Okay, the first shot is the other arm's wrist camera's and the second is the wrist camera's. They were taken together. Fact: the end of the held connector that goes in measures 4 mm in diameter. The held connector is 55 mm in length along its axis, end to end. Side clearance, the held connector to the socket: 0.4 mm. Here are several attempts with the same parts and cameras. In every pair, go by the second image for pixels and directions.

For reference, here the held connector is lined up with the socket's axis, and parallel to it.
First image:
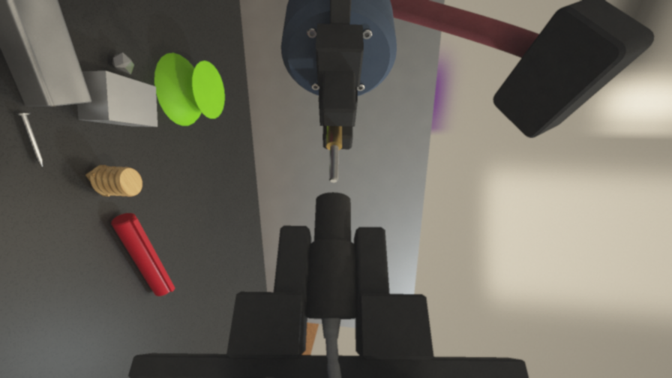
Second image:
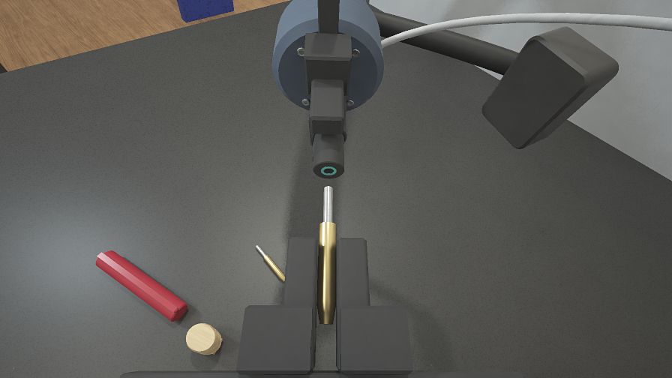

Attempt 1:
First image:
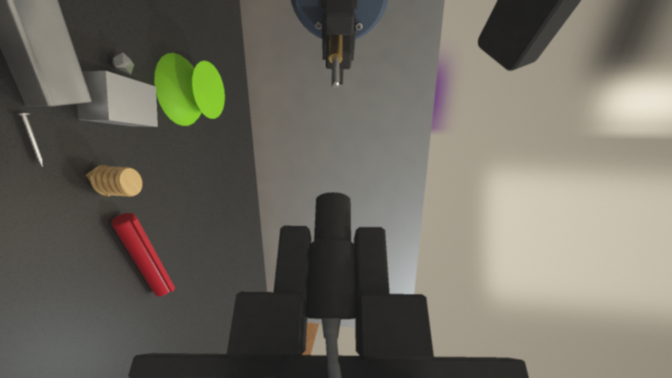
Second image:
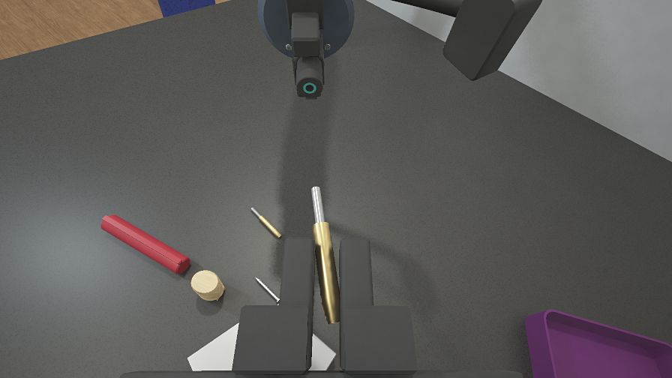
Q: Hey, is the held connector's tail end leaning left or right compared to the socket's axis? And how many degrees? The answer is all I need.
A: right, 6°
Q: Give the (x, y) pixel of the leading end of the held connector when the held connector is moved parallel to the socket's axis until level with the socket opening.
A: (313, 88)
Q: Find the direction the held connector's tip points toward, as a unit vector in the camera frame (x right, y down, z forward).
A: [-0.15, -0.87, 0.47]

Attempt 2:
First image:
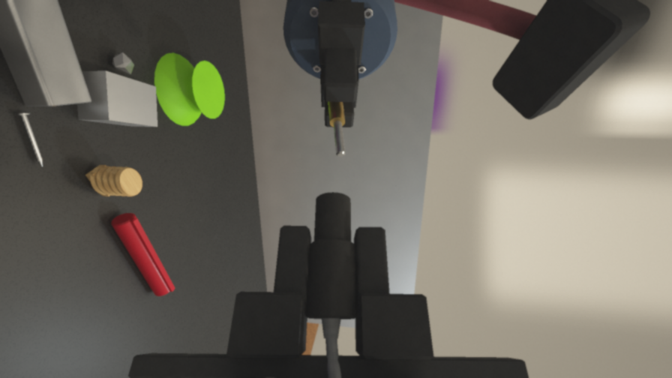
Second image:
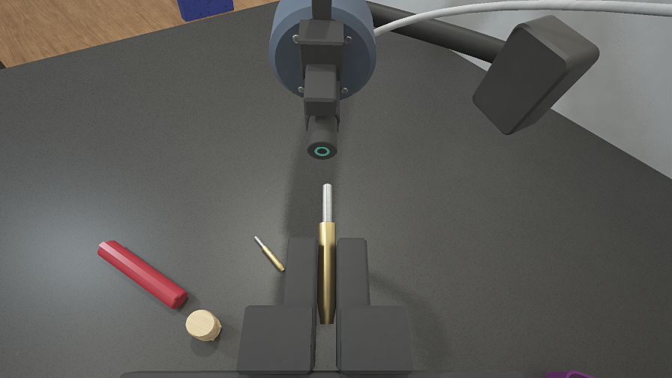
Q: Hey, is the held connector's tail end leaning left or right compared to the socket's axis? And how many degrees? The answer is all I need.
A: right, 1°
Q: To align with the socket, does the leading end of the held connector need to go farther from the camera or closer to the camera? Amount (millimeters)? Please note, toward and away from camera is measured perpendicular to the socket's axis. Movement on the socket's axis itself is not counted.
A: farther, 3 mm
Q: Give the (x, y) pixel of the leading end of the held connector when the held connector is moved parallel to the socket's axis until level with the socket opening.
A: (328, 147)
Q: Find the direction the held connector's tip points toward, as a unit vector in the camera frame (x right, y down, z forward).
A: [-0.01, -0.91, 0.41]

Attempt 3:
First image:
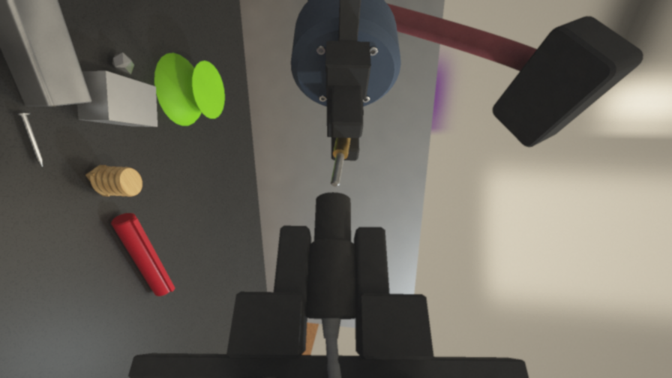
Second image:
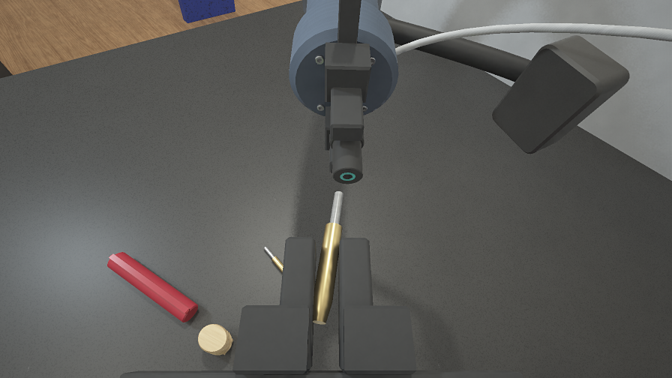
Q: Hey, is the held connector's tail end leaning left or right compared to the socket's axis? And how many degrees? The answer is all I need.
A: left, 7°
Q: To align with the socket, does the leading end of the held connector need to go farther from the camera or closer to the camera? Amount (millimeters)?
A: farther, 1 mm
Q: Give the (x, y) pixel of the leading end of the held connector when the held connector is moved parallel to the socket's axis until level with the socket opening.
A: (339, 176)
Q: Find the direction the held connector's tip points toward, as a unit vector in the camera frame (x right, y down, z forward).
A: [0.13, -0.79, 0.60]

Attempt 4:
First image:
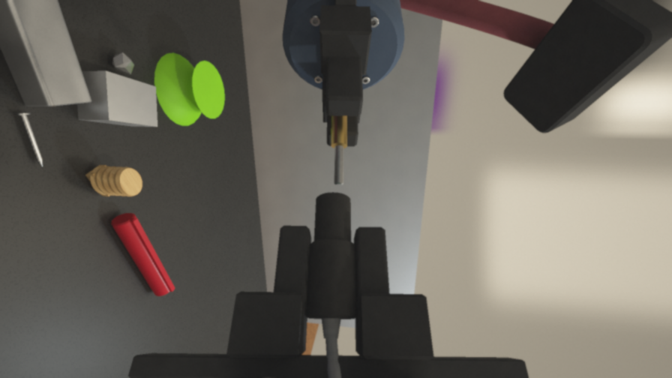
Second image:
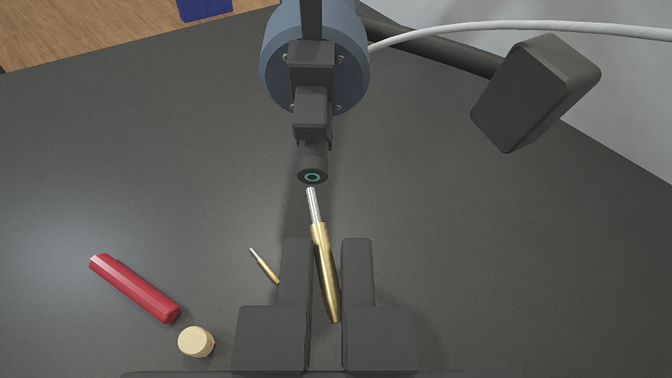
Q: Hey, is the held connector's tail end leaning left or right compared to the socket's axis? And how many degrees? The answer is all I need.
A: right, 13°
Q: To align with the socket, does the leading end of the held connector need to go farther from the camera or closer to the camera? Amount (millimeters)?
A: farther, 2 mm
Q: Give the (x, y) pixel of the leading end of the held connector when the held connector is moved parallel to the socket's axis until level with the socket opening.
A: (310, 174)
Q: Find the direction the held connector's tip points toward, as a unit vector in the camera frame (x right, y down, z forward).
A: [-0.22, -0.86, 0.46]
